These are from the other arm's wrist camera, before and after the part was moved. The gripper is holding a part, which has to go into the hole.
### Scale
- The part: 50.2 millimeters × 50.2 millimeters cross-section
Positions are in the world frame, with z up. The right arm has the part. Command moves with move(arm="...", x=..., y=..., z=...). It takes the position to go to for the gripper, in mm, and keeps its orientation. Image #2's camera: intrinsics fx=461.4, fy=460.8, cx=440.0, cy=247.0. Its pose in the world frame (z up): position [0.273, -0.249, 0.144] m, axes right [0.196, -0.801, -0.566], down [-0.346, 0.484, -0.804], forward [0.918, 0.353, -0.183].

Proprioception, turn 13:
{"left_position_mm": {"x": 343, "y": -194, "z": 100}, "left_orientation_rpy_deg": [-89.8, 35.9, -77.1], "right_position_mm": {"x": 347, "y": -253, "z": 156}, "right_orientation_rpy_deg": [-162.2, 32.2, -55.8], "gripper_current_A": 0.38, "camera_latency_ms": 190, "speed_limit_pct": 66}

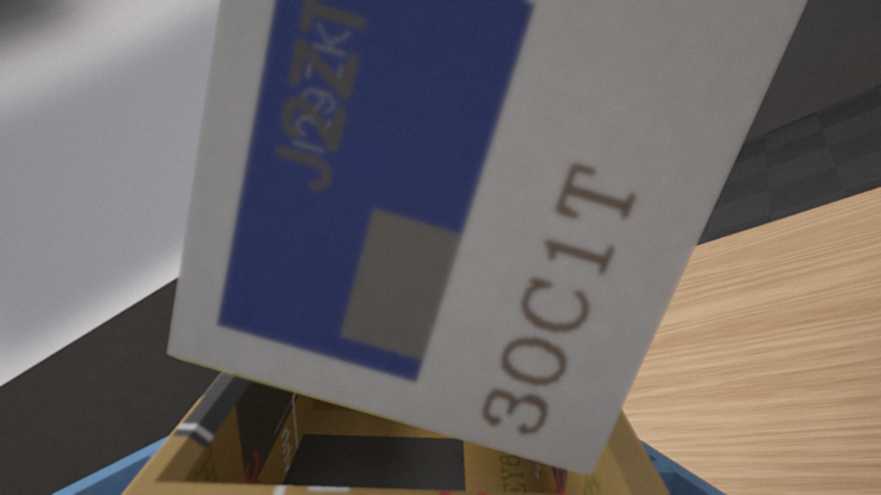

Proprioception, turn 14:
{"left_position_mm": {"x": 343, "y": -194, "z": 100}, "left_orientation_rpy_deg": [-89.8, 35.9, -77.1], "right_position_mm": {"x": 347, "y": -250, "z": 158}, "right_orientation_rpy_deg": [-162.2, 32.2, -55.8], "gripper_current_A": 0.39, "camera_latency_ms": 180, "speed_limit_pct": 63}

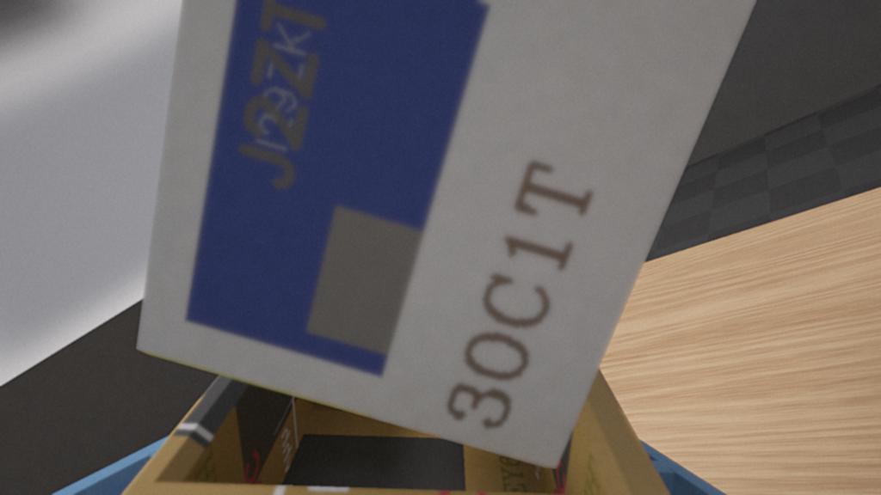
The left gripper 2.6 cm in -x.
move(arm="left", x=317, y=-194, z=100)

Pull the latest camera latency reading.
180 ms
